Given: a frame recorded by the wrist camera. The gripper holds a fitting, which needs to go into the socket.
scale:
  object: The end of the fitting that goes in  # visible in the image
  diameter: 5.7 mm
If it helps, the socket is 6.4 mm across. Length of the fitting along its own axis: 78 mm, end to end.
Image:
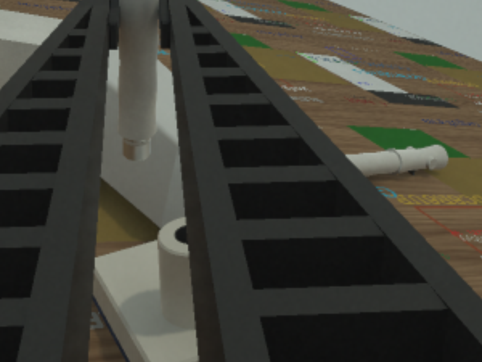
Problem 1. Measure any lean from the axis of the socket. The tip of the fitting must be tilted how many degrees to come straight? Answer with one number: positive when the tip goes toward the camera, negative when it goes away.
+6.9°
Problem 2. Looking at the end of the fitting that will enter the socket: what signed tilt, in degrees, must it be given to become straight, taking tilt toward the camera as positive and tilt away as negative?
6.9°
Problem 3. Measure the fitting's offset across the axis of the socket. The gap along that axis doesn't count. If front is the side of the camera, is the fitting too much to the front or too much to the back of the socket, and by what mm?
Too much to the back, 14.2 mm.
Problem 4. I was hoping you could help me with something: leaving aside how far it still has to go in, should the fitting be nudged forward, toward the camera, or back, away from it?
forward
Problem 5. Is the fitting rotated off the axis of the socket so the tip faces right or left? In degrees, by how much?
Left, 3.9°
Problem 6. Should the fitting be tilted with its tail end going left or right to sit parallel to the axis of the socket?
Left
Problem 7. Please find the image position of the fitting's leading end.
(136, 153)
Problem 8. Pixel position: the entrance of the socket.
(192, 234)
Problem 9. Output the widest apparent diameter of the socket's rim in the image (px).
34 px
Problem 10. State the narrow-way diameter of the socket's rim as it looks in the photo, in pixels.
19 px
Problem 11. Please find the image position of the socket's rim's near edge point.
(193, 243)
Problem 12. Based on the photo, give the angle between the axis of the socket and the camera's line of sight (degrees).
58.4°
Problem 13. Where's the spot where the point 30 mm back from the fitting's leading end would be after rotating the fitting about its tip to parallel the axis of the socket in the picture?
(128, 10)
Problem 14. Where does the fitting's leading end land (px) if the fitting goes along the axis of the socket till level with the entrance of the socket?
(139, 199)
